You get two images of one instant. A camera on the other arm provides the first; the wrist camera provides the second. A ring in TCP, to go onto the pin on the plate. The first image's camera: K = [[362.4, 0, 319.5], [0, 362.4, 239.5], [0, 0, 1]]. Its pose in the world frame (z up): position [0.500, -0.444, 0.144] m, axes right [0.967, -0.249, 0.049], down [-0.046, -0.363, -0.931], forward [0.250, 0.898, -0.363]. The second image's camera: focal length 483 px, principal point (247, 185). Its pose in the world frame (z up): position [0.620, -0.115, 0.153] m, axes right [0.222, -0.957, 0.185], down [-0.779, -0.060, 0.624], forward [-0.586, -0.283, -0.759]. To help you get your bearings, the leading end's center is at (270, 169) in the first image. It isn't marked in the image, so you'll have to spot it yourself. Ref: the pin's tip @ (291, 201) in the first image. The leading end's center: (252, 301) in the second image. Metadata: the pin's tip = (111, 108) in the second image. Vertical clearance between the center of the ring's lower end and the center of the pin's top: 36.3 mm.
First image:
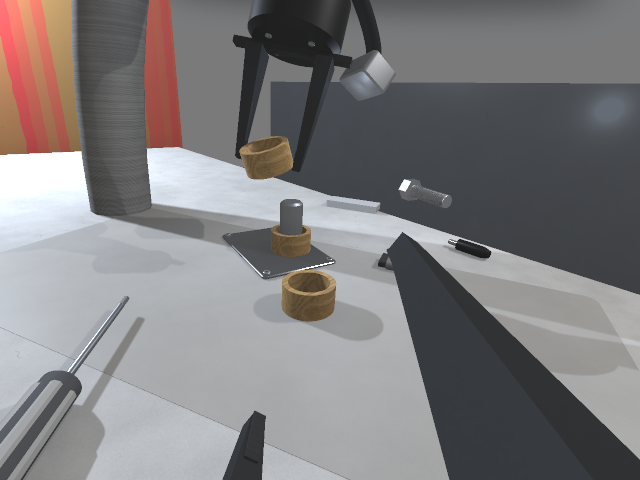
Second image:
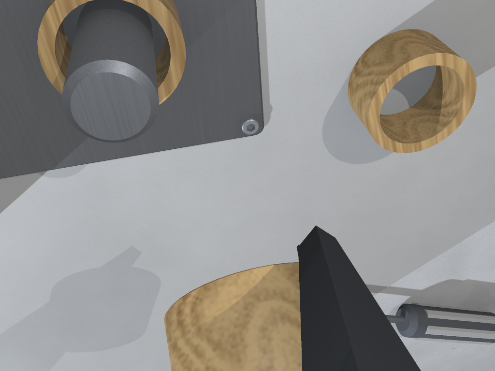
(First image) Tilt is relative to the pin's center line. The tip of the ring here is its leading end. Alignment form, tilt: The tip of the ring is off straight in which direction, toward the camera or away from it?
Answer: The tip is off straight by 10° away from the camera.
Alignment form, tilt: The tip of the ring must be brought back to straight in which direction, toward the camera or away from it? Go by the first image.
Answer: The tip must be brought back 10° toward the camera.
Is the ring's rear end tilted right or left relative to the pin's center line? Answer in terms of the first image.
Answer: Left
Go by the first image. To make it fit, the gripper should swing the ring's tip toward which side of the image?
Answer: Left
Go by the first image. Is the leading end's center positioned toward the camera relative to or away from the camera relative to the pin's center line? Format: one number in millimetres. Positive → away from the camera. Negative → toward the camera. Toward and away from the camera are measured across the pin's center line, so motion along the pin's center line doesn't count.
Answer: -36
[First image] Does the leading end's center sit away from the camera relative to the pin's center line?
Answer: No
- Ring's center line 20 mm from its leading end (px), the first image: (263, 145)
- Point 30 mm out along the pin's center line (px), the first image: (292, 169)
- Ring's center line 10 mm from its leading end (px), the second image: (264, 347)
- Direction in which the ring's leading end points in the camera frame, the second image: [-0.23, -0.82, 0.52]
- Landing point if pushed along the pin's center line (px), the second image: (227, 196)
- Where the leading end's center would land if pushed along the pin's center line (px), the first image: (270, 211)
